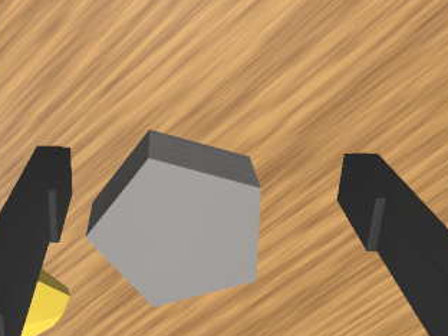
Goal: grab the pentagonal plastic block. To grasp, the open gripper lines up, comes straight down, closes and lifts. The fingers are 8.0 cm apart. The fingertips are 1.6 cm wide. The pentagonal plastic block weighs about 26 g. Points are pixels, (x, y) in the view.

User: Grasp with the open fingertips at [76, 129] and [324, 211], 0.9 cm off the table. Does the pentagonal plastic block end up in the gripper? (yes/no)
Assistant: yes
